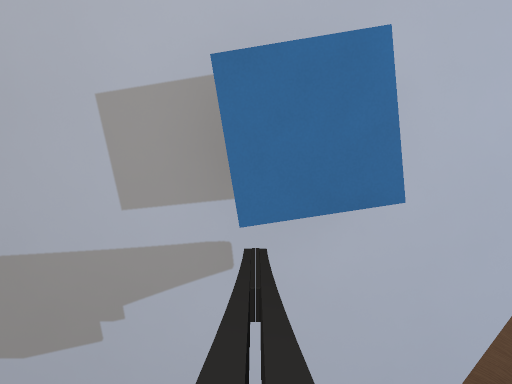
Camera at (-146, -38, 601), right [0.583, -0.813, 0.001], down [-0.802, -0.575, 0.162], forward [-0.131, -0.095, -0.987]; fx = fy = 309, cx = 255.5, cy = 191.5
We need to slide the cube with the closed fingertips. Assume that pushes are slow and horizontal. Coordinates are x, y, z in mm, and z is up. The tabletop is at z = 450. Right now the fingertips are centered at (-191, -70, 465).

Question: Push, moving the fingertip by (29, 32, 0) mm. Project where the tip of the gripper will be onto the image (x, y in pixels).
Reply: (236, 170)

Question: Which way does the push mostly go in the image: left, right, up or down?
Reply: up

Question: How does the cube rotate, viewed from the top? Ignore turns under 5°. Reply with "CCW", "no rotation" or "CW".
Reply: CW

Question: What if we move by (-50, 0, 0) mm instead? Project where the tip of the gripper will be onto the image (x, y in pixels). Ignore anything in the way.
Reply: (195, 340)

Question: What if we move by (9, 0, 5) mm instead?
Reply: (267, 250)

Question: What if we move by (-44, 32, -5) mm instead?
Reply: (151, 290)

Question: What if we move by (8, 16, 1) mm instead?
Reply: (236, 229)

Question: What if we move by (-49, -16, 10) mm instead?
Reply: (220, 371)
